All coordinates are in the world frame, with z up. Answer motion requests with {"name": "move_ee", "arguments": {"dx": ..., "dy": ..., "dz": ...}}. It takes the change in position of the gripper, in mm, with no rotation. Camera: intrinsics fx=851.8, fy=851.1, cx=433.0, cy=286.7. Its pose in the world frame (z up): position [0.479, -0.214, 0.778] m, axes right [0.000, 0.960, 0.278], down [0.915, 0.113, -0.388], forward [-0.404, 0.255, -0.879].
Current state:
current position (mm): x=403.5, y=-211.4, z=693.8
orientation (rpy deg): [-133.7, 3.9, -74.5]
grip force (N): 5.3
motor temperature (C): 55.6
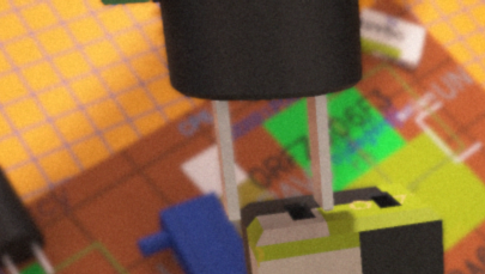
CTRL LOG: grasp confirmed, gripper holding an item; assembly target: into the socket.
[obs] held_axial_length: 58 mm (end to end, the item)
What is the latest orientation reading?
[-133.7, 3.9, -74.5]
